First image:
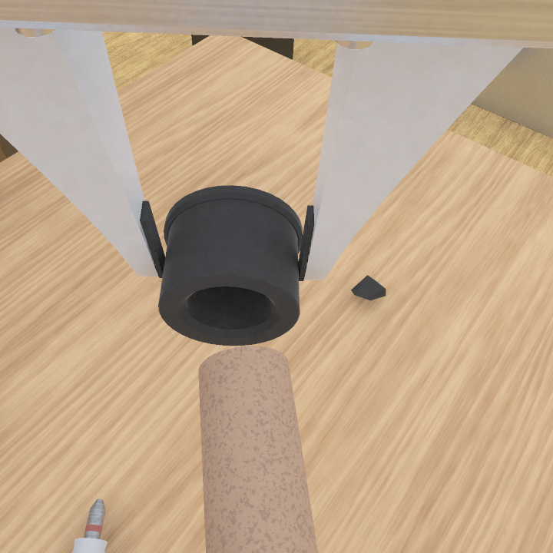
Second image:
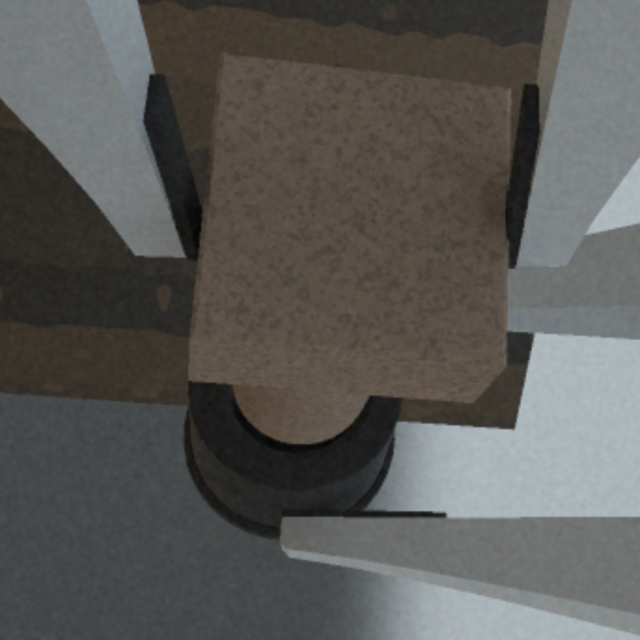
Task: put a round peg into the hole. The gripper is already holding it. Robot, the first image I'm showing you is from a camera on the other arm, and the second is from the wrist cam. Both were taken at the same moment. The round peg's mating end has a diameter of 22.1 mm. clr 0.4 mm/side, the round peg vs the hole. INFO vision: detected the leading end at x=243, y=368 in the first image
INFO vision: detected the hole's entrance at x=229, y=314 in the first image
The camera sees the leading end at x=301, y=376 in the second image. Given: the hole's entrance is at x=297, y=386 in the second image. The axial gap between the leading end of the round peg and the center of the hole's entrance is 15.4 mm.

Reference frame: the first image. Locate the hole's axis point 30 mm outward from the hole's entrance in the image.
x=223, y=427
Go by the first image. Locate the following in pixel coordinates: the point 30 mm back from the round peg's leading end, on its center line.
x=256, y=496
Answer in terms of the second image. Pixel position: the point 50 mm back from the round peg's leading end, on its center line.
x=336, y=276
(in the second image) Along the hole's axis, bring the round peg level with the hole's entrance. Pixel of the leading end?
x=296, y=409
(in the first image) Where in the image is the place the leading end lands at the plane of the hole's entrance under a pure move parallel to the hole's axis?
x=245, y=314
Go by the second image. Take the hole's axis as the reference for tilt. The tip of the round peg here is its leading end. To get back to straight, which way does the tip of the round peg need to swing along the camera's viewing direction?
Toward the camera
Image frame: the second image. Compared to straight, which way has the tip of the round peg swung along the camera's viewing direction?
Away from the camera
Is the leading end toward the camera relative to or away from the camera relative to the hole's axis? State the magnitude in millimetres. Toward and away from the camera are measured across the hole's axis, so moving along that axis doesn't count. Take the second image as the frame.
Toward, 4 mm
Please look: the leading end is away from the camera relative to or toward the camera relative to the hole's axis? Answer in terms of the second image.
Toward
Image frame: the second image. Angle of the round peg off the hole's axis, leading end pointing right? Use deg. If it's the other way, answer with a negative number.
-3
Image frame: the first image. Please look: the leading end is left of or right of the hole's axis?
Right
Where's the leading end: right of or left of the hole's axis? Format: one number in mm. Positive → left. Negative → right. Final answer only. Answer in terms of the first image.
-4
